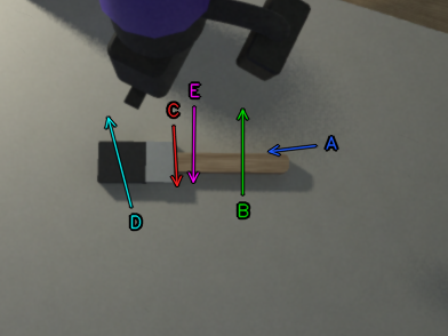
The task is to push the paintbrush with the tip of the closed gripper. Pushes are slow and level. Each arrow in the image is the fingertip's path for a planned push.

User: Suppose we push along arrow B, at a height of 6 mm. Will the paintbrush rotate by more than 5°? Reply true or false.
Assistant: true
